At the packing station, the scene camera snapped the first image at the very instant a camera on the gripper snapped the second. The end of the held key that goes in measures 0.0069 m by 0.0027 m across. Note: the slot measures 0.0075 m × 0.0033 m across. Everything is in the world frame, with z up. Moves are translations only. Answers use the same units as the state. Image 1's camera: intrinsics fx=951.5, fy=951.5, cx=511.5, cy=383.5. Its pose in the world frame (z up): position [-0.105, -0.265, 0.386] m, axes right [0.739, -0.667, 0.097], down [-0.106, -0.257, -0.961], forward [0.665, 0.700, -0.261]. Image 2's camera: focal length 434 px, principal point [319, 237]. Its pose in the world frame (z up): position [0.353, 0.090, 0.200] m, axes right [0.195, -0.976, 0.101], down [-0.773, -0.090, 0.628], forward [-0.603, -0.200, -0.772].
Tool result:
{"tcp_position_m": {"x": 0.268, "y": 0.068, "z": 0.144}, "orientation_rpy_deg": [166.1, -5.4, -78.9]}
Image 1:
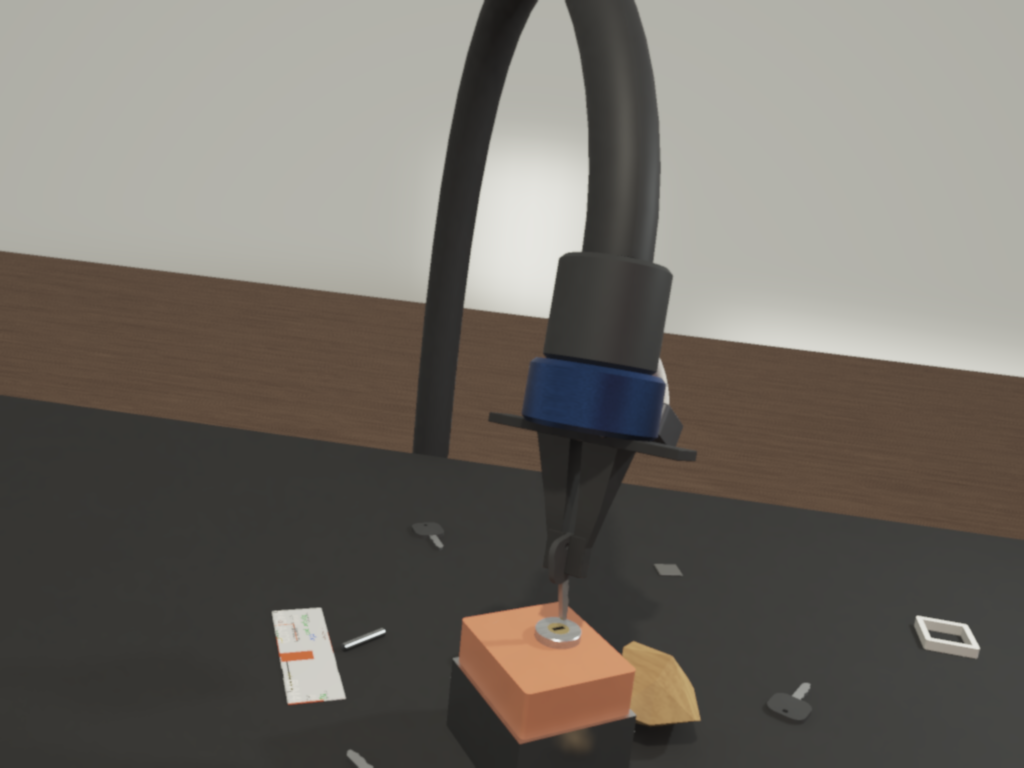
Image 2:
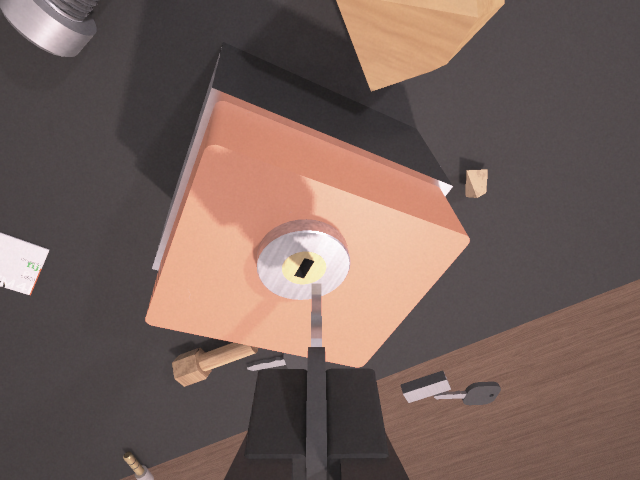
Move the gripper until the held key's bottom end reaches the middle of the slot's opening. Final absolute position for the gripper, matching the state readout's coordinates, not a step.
{"x": 0.268, "y": 0.071, "z": 0.137}
